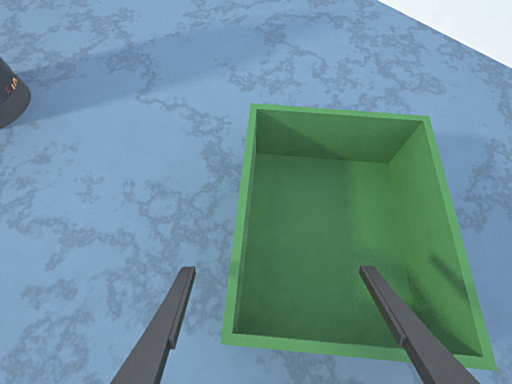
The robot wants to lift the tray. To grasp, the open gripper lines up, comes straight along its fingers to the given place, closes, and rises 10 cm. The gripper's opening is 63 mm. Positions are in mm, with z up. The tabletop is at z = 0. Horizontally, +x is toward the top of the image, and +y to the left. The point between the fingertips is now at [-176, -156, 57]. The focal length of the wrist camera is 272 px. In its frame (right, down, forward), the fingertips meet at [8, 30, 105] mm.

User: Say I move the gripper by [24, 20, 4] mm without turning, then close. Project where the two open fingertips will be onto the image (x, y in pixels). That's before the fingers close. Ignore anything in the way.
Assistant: [151, 207] and [304, 206]

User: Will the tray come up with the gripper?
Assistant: No.

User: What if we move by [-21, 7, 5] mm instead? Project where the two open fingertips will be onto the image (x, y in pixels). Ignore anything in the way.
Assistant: [165, 329] and [354, 327]

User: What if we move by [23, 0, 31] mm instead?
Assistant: [185, 178] and [380, 178]

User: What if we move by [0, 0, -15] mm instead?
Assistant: [202, 276] and [346, 275]

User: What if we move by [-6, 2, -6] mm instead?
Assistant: [192, 287] and [351, 286]
